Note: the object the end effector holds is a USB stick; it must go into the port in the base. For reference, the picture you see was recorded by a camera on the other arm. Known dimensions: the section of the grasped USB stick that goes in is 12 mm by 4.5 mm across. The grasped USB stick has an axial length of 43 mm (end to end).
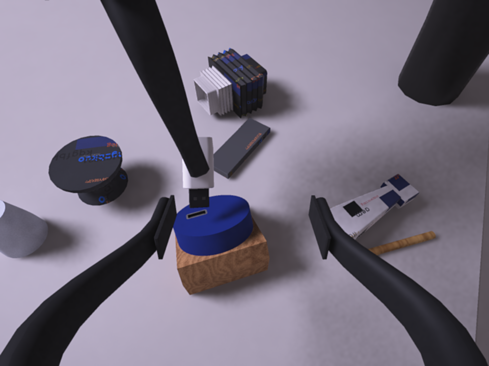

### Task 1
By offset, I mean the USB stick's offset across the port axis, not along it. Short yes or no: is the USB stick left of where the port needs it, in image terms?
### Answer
No
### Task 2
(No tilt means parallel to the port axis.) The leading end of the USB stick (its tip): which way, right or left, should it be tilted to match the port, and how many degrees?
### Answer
Right, 14°
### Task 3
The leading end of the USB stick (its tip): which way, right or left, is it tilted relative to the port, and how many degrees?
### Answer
Left, 14°
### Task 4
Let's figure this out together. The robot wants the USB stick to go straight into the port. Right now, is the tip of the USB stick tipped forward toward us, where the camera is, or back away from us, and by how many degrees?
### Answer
Forward toward us, 17 degrees.
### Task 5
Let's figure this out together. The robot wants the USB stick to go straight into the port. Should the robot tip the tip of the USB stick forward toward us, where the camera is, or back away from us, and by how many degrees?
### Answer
Back away from us, 17 degrees.
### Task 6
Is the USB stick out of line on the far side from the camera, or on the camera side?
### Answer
On the camera side, 17.5 mm.
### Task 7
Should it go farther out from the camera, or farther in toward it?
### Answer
Farther out from the camera, 17.5 mm.
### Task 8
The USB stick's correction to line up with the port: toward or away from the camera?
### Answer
Away
